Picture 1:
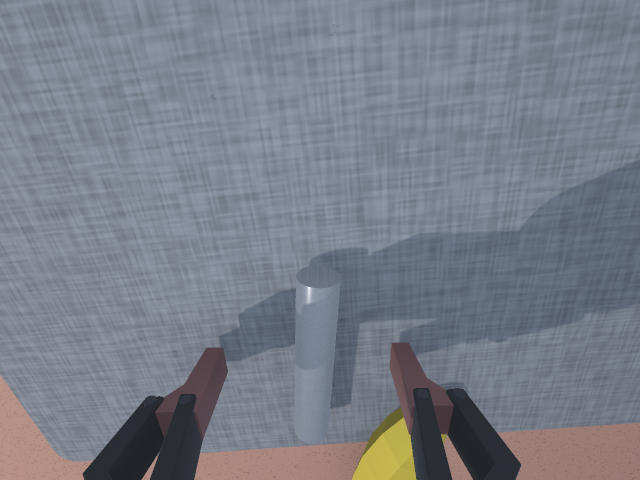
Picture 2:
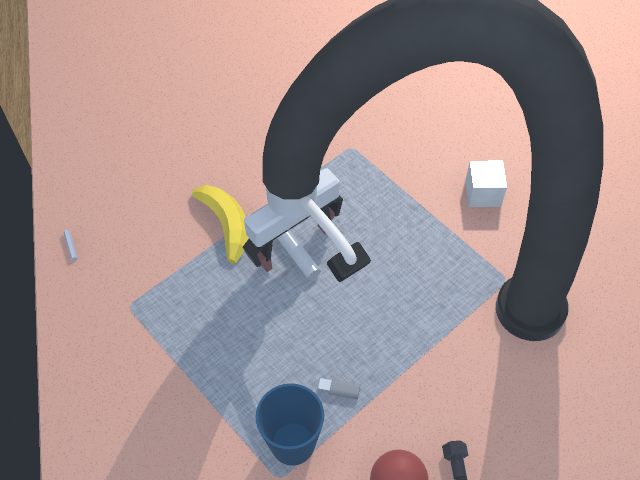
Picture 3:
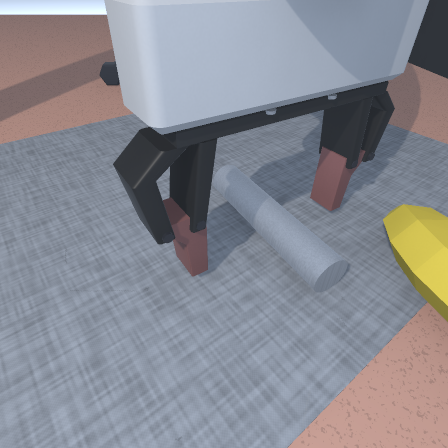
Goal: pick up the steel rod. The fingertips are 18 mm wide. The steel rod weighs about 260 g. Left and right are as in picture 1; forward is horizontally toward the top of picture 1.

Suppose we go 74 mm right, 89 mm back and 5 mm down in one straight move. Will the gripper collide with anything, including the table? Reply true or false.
true
